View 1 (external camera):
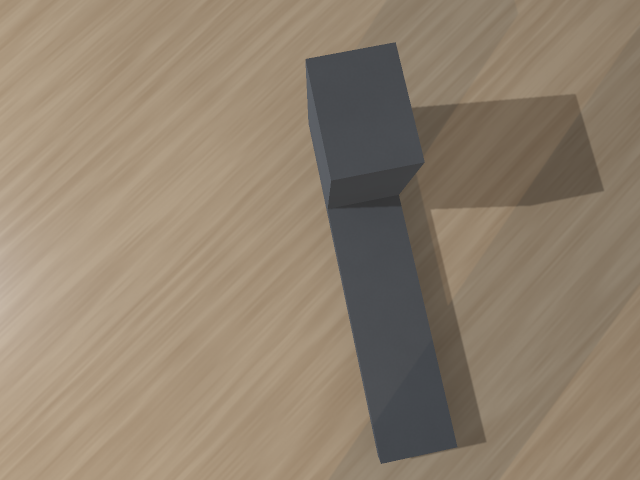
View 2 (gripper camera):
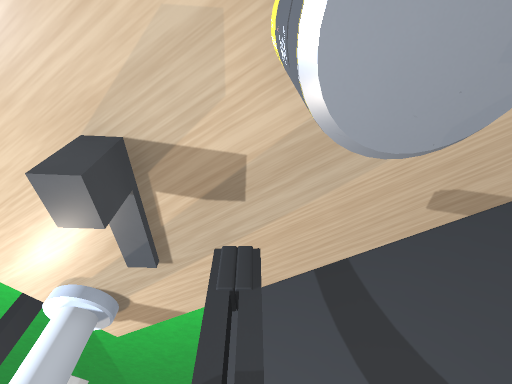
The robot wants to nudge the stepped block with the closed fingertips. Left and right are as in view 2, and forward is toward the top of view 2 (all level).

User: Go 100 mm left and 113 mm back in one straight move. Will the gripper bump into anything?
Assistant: No
